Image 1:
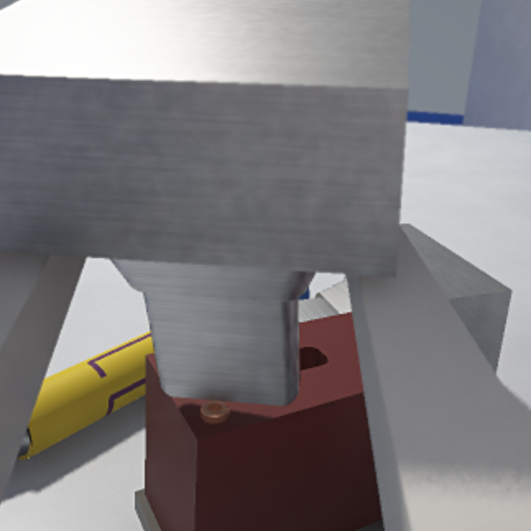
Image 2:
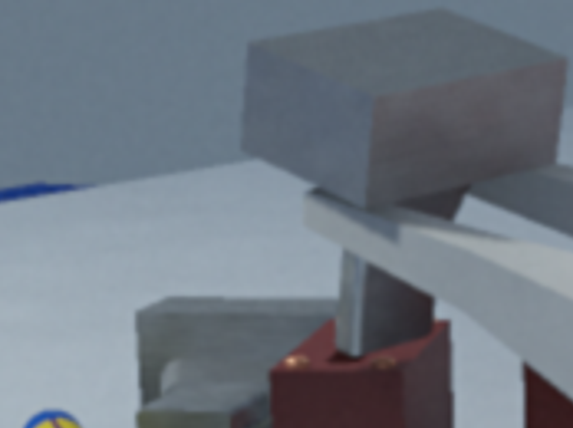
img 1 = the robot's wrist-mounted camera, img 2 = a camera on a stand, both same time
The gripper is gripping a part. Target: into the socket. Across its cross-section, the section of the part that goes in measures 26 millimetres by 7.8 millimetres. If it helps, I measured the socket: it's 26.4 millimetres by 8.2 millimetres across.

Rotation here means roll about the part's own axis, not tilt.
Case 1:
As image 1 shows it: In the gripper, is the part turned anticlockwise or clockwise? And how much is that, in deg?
clockwise, 11 degrees
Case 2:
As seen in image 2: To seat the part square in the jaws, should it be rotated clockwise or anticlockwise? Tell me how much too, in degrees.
anticlockwise, 11 degrees
